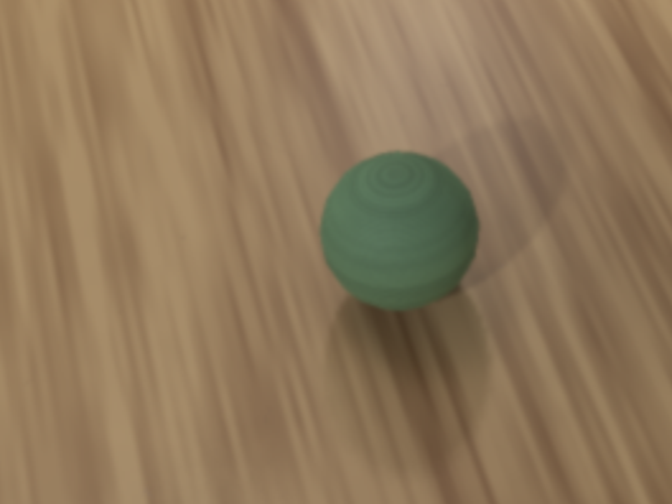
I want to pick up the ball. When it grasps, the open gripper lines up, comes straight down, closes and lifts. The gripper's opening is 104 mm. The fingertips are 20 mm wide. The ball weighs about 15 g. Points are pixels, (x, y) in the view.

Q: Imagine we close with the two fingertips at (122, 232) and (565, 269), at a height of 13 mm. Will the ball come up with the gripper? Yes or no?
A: Yes
